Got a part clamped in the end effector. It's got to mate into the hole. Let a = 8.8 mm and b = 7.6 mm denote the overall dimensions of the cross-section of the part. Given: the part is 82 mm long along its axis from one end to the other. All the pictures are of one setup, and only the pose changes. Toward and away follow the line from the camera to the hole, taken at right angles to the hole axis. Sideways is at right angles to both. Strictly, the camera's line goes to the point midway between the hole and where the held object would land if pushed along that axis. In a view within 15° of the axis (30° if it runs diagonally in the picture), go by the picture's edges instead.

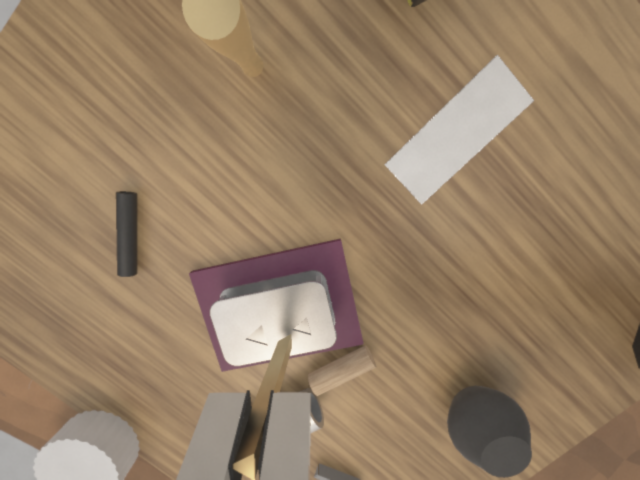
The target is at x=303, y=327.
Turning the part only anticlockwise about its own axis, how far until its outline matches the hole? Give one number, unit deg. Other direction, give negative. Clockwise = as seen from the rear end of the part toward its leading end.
12.8
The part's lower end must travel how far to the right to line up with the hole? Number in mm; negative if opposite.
7.7
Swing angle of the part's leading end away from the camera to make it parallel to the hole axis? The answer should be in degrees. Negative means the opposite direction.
-5.4
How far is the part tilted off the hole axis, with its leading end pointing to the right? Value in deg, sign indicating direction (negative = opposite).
3.1
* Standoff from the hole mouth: 3.6 mm

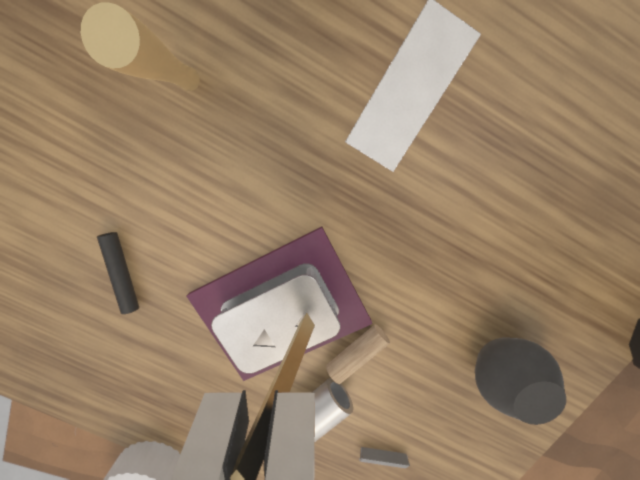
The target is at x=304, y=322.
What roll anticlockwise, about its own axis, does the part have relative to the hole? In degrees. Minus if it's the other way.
2.7
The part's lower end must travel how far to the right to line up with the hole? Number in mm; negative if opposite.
-1.1
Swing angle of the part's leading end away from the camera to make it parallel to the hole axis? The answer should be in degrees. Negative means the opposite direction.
7.2
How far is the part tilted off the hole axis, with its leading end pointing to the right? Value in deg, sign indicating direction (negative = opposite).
11.5
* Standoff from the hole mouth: 5.5 mm

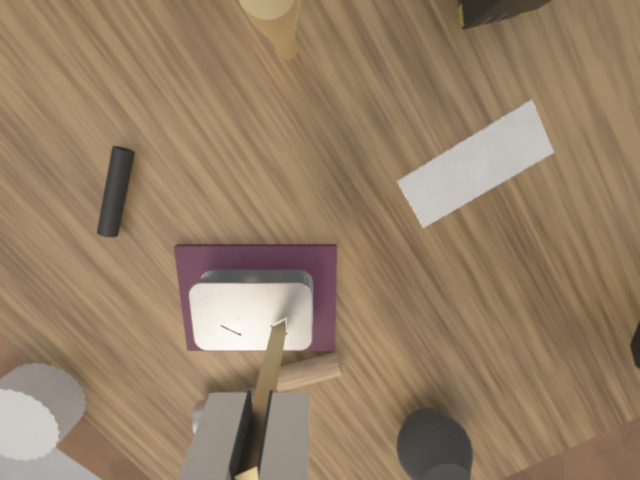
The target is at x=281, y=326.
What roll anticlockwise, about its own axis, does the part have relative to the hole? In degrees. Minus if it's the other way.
0.0
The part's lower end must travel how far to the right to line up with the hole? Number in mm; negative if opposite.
0.0
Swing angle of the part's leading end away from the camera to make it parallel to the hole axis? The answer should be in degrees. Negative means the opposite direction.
0.0
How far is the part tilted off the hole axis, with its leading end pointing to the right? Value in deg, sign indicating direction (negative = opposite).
0.0
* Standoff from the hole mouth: 0.9 mm

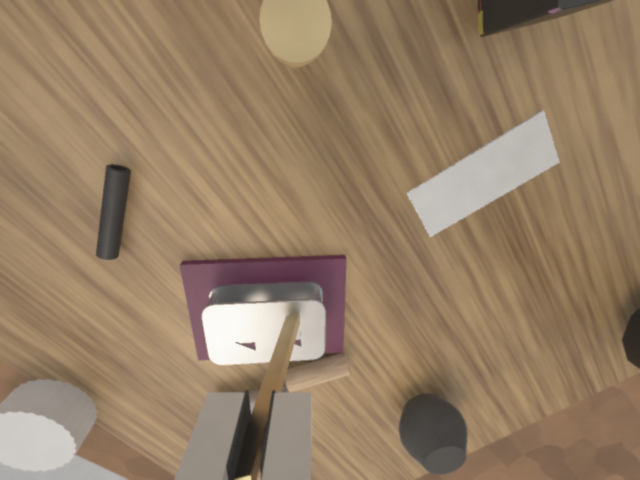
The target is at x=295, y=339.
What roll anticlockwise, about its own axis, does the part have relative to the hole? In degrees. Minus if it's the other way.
-0.4
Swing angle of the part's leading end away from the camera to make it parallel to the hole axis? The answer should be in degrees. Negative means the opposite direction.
-0.3
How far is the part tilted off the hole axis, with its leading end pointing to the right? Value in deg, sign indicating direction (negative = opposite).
11.3
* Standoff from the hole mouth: 1.1 mm

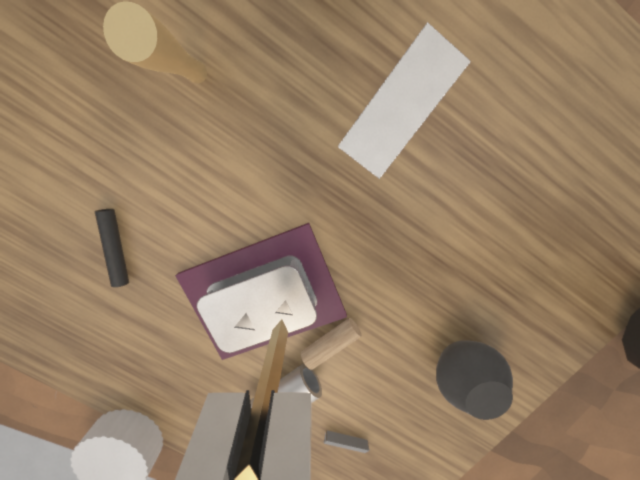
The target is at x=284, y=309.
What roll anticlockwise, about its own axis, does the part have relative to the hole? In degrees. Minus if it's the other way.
0.0
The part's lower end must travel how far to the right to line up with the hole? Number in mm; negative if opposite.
-0.1
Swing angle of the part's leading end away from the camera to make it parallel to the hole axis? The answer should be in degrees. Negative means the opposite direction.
0.1
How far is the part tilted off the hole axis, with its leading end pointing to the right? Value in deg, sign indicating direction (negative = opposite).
0.2
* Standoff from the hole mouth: 18.5 mm

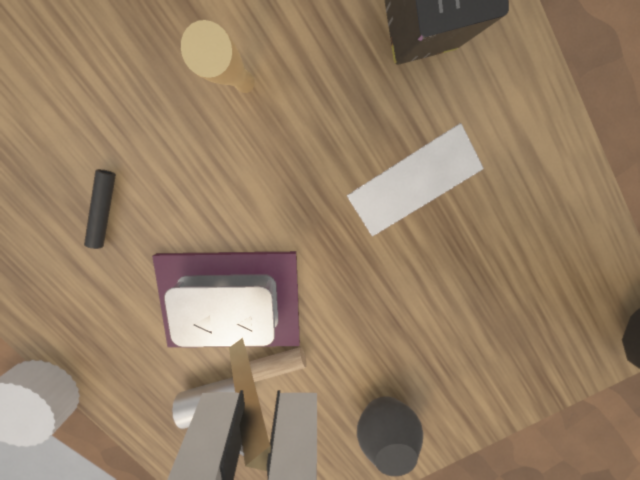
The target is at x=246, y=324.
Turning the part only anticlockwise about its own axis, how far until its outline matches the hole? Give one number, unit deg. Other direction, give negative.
0.8
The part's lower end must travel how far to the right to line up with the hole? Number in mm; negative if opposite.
-0.3
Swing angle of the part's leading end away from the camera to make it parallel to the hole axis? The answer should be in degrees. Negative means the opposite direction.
-16.5
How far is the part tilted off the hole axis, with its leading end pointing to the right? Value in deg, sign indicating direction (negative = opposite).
-13.6
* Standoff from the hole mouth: 26.9 mm

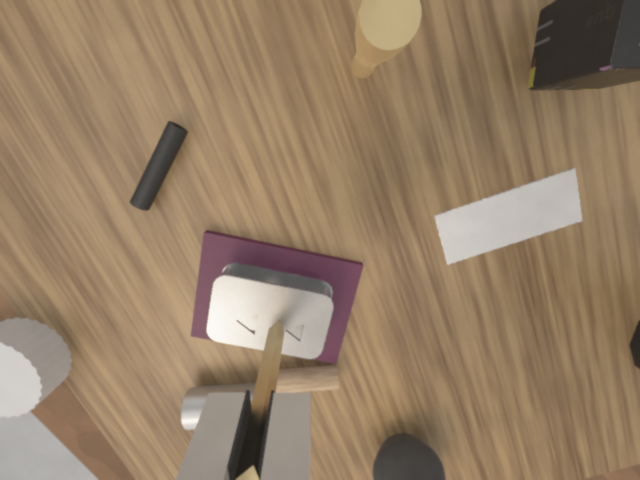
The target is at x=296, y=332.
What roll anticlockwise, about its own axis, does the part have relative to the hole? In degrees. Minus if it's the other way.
26.7
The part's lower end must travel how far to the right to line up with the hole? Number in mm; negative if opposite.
10.5
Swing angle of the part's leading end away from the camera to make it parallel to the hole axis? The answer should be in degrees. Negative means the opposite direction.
0.0
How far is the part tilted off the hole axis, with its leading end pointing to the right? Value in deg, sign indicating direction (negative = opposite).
-1.3
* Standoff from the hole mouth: 1.3 mm

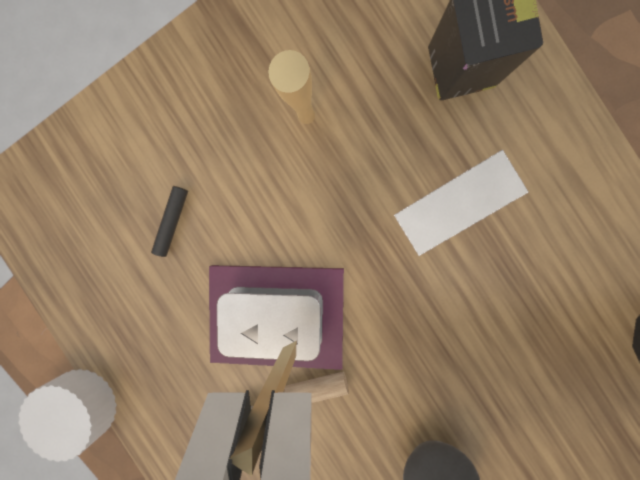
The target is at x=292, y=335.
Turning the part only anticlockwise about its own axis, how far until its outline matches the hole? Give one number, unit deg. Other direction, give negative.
0.9
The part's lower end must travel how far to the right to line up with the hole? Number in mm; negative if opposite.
-2.5
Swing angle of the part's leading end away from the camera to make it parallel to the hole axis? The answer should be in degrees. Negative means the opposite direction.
0.0
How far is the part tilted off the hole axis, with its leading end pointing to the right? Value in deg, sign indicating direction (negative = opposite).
0.0
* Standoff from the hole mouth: 23.7 mm
